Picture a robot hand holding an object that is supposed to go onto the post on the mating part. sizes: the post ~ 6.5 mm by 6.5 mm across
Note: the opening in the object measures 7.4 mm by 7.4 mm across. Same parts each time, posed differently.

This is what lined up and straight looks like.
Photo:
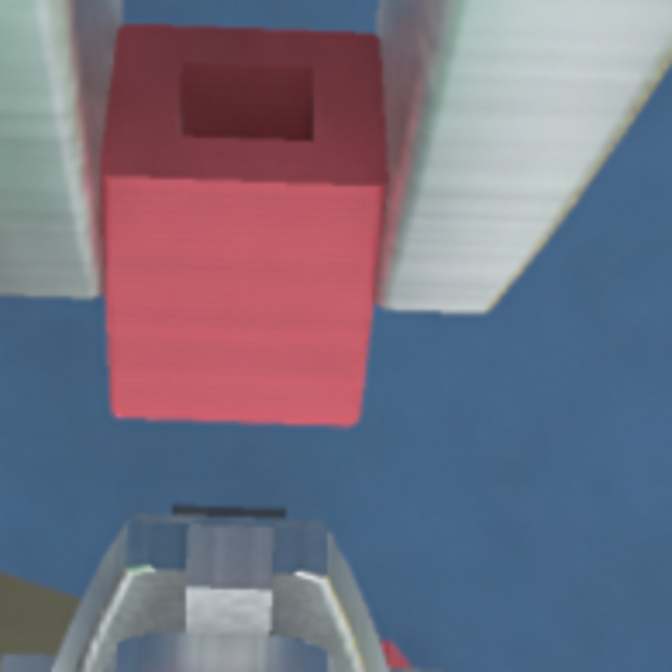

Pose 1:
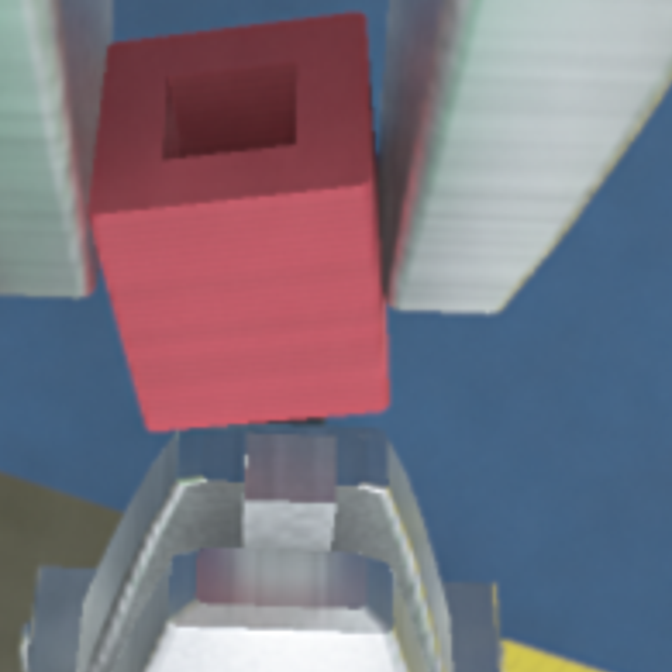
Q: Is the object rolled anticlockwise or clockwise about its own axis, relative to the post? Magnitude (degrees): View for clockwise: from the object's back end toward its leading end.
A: 0°
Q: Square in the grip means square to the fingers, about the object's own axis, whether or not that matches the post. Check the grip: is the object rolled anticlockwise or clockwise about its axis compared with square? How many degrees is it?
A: 0°
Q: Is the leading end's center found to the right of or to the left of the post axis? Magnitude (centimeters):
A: left, 0.22 cm
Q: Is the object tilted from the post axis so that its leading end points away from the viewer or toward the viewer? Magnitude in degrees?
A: away, 1°
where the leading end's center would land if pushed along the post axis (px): x=260, y=468

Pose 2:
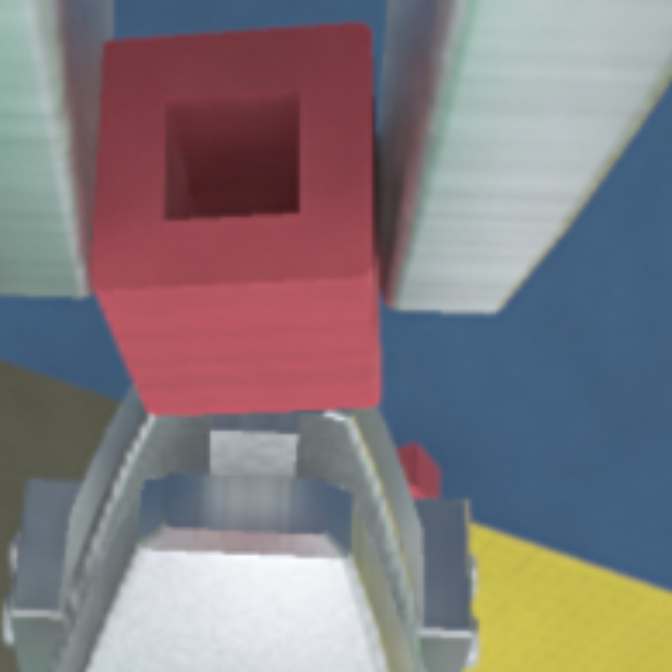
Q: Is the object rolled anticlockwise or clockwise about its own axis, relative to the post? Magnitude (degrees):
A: anticlockwise, 1°
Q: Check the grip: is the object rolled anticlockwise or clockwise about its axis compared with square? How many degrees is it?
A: anticlockwise, 1°
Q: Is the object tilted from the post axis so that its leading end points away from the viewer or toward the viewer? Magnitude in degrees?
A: away, 17°
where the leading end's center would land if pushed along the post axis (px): x=255, y=443

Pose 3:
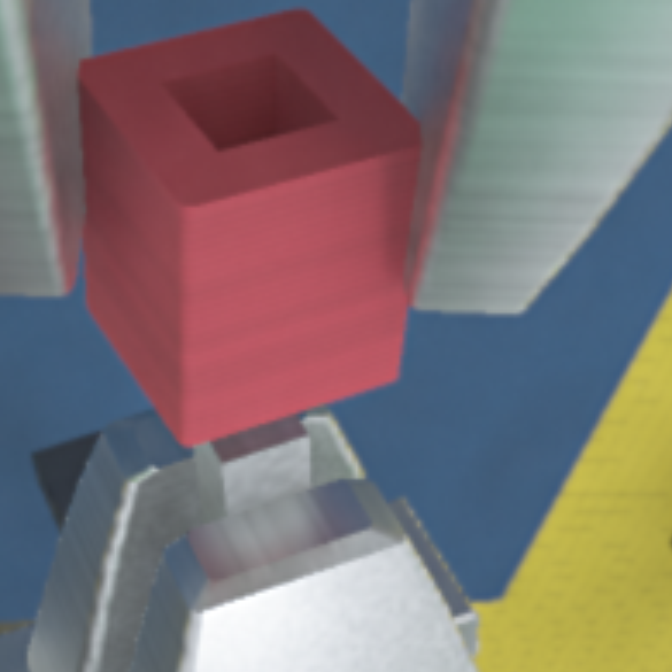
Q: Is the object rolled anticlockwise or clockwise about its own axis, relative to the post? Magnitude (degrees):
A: anticlockwise, 5°
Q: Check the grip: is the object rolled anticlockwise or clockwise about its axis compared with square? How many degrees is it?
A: anticlockwise, 28°
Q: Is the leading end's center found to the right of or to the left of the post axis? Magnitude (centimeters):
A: left, 0.02 cm
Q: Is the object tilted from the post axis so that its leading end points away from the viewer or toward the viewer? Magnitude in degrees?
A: toward, 2°
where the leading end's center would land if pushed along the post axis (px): x=246, y=434

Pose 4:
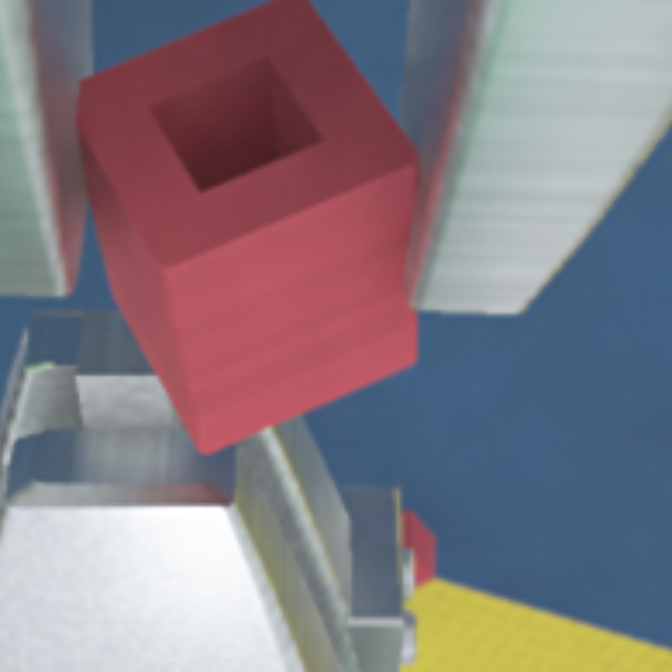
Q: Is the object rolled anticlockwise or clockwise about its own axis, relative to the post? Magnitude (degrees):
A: anticlockwise, 25°
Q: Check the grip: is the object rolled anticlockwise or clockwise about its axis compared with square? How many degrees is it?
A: anticlockwise, 26°
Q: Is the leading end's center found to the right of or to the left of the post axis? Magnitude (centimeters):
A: right, 0.93 cm
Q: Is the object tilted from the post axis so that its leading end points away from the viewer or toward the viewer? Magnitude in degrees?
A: away, 7°
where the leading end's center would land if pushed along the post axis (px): x=261, y=396

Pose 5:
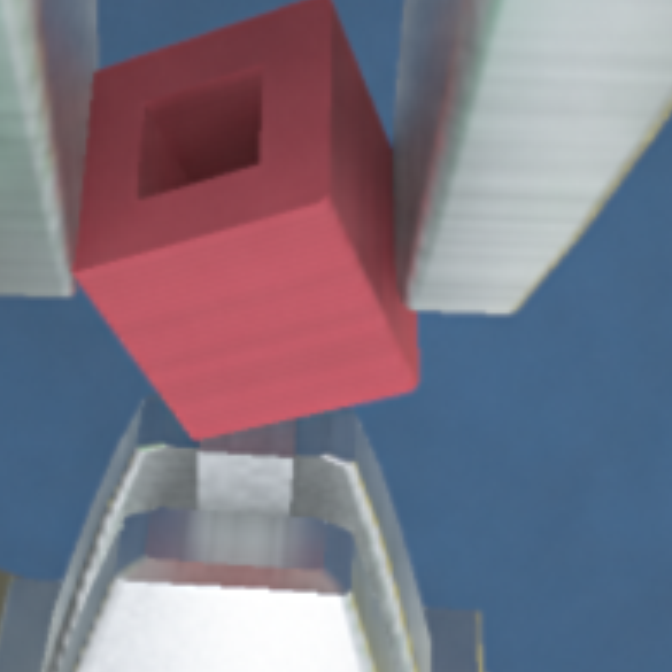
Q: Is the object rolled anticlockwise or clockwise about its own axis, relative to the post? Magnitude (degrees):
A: clockwise, 1°
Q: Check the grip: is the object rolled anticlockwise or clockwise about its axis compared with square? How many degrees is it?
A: 0°
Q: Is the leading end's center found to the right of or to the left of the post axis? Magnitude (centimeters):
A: right, 0.32 cm
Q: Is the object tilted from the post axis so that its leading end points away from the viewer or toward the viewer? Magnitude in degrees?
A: away, 15°
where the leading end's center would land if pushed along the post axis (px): x=295, y=427

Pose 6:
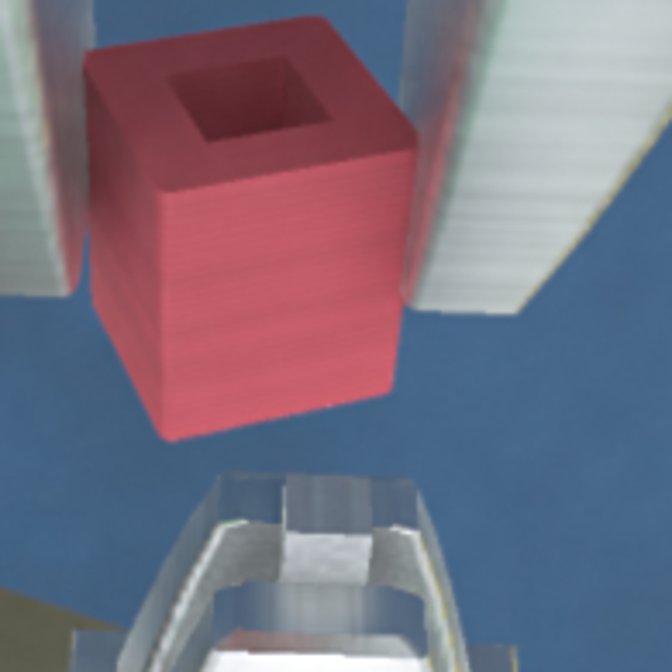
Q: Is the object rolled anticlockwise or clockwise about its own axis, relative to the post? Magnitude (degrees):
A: anticlockwise, 22°
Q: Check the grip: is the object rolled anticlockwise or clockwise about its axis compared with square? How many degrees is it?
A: anticlockwise, 22°
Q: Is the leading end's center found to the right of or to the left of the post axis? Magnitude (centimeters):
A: left, 0.71 cm
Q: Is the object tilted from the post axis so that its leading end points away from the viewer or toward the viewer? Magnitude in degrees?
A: 0°
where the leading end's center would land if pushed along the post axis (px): x=230, y=545

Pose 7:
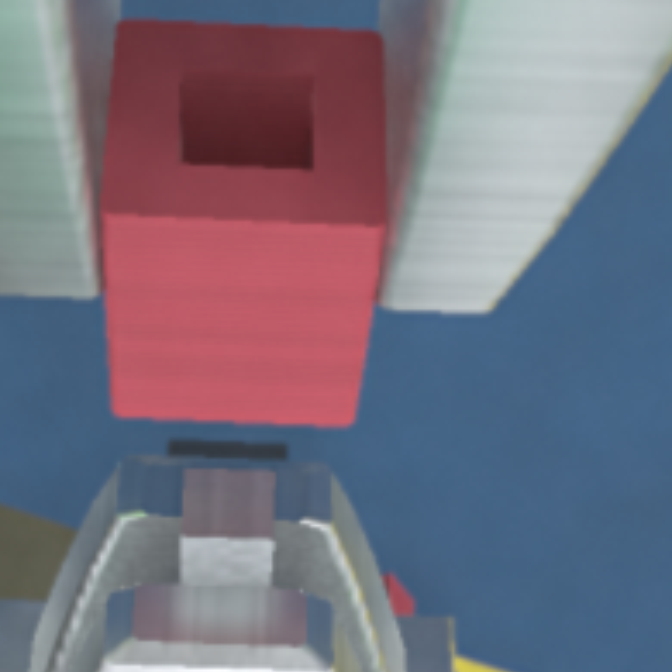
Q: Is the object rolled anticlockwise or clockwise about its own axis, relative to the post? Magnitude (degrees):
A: 0°
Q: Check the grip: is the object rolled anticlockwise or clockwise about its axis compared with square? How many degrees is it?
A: 0°
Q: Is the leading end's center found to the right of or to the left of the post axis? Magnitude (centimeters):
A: 0.00 cm
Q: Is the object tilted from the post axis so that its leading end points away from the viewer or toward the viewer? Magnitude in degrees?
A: away, 6°
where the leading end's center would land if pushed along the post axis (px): x=230, y=464
